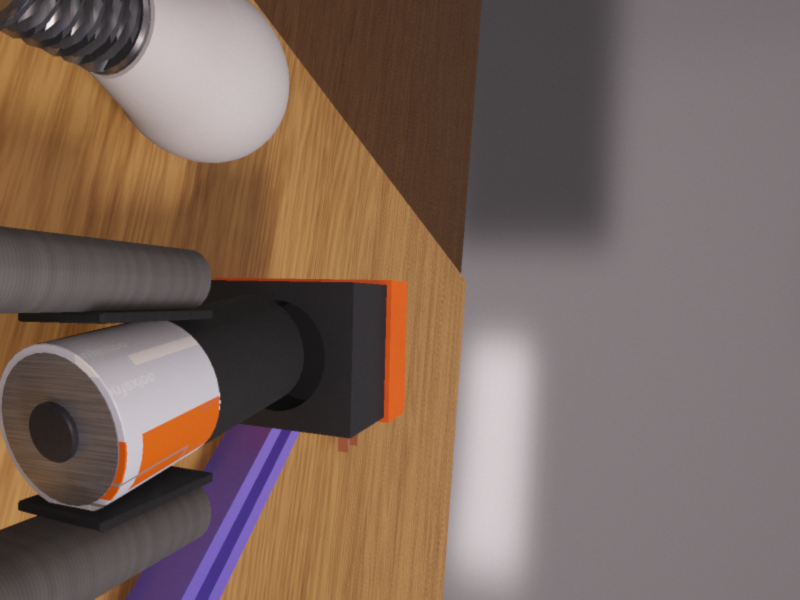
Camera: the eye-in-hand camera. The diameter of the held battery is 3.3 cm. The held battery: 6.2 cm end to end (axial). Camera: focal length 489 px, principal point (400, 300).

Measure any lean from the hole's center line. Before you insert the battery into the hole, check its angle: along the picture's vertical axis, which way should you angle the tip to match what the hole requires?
Down

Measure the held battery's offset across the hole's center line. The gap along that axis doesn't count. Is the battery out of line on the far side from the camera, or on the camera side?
On the far side from the camera, 4.6 mm.

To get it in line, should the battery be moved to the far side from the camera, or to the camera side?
To the camera side, 4.6 mm.

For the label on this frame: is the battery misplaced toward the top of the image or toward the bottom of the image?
Top

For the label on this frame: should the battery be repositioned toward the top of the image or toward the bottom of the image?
Bottom

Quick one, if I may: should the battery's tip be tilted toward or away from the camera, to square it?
Away

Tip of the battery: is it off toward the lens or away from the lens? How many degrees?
Toward the lens, 2°
